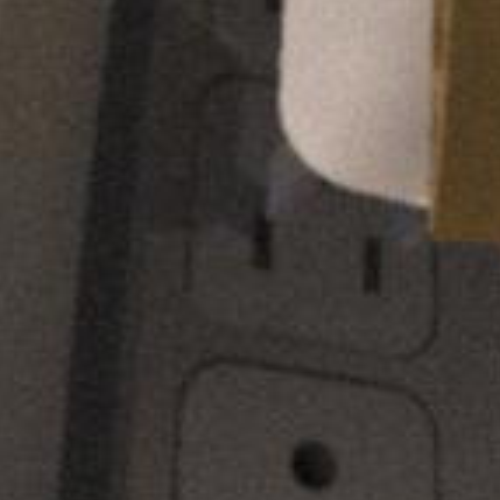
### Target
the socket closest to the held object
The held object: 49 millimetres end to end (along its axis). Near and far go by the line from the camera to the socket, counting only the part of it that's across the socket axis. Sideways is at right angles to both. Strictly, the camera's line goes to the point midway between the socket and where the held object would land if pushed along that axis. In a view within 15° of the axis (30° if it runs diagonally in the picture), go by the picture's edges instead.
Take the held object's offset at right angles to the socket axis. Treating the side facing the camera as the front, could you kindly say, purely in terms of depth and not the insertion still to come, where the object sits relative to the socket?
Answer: In front of it
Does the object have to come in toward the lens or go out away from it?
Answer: out
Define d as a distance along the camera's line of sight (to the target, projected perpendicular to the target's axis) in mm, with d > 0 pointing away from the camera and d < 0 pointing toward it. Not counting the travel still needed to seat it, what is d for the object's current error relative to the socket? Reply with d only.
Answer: -5
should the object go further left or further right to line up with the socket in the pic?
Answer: further right
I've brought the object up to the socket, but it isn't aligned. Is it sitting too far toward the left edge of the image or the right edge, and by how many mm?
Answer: The left edge, 2 mm
